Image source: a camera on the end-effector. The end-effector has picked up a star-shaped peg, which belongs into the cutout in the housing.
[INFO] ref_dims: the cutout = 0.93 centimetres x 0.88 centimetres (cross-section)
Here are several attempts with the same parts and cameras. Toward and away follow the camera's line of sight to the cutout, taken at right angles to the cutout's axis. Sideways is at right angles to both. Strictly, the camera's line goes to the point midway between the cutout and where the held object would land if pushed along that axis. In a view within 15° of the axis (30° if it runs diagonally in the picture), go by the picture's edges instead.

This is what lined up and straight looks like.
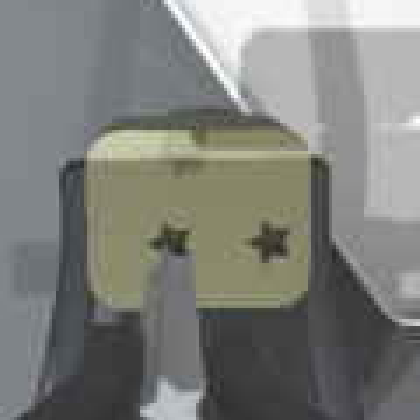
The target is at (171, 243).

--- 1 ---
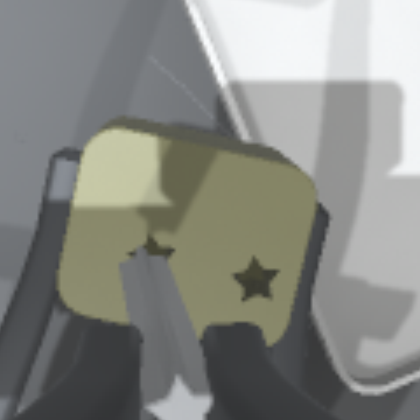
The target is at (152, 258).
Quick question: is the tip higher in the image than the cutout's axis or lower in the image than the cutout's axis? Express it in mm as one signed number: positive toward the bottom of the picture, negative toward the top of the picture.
-0.6
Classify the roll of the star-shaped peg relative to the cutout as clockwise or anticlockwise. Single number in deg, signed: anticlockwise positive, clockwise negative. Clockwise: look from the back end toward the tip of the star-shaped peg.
+2
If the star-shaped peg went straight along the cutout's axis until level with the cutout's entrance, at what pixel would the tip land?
(144, 255)

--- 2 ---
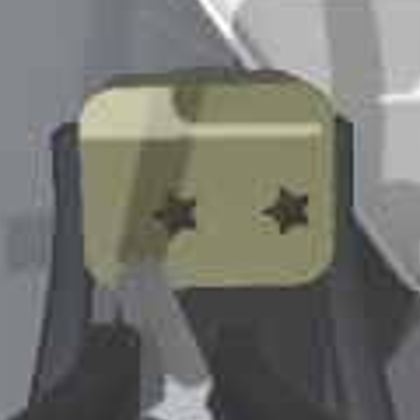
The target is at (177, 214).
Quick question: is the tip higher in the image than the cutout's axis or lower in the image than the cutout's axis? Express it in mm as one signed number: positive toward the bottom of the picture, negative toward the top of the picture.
+9.9
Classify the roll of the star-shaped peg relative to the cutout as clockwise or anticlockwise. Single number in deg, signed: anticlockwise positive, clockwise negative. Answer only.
+6
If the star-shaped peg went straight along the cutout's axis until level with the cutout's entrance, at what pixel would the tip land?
(138, 269)

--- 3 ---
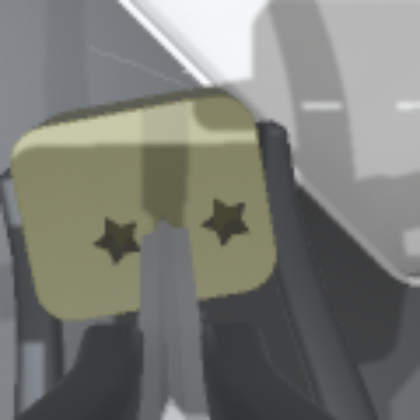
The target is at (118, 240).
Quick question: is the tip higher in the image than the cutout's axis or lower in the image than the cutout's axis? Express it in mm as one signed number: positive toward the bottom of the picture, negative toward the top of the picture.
-1.2
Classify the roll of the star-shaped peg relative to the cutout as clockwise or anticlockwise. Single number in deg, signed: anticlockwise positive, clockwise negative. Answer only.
-18
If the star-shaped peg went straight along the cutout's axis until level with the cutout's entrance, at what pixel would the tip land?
(166, 233)

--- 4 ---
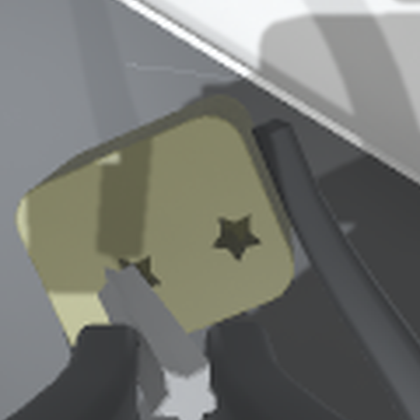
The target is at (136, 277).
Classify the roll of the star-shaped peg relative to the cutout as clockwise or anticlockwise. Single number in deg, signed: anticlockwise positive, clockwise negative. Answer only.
-1
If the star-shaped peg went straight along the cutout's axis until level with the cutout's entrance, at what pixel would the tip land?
(125, 274)

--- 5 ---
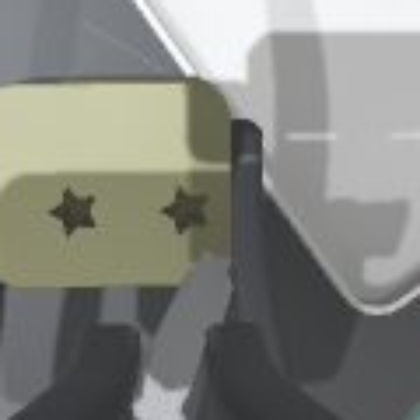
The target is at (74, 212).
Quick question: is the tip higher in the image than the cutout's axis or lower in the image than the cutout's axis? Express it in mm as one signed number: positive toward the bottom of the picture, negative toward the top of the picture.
+9.9
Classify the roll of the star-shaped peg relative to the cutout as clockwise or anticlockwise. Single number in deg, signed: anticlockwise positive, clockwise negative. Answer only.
0
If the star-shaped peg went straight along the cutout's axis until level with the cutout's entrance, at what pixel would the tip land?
(212, 268)

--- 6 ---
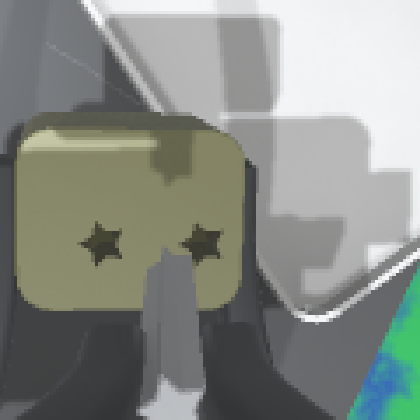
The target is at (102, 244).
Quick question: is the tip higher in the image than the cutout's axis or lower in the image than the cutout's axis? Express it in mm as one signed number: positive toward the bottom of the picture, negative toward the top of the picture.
+0.2
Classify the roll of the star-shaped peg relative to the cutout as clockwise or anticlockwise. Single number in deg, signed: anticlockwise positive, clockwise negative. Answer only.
+2
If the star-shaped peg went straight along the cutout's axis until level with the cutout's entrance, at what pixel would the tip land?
(158, 244)

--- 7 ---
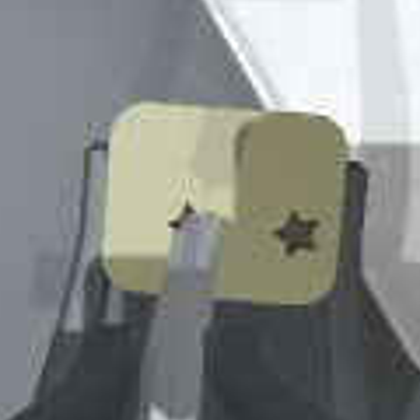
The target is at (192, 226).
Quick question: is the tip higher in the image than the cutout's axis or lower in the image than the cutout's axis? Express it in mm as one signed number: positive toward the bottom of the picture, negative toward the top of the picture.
-0.4
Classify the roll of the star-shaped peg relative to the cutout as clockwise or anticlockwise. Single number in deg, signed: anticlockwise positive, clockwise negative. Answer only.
+4
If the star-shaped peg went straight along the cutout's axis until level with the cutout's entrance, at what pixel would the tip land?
(200, 223)
